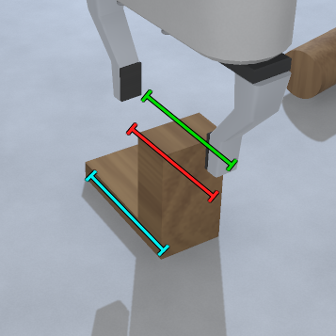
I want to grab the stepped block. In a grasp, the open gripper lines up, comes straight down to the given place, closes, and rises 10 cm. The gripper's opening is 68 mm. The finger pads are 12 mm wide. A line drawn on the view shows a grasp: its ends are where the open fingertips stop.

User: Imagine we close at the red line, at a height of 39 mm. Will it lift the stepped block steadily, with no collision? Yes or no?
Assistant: Yes
